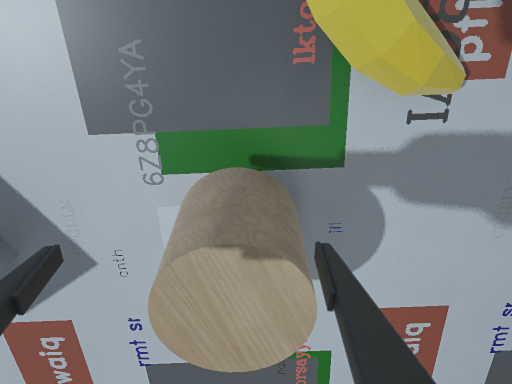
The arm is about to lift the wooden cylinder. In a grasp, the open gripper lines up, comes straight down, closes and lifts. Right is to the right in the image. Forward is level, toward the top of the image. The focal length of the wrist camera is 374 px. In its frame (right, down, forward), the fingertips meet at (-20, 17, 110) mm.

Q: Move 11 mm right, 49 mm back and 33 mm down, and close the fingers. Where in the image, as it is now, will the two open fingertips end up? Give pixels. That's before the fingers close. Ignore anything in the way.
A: (148, 300) and (319, 298)

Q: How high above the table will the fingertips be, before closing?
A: 55 mm

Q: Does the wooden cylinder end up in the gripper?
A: Yes

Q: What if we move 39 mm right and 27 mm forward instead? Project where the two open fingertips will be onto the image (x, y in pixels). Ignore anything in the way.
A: (189, 164) and (470, 162)

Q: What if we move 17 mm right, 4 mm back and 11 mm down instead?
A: (133, 242) and (362, 240)

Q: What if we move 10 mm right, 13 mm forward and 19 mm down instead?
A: (109, 186) and (338, 184)

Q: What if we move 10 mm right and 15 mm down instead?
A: (111, 226) and (336, 223)

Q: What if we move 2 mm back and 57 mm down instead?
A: (123, 177) and (294, 176)

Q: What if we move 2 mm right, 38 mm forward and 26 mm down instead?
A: (79, 101) and (316, 100)
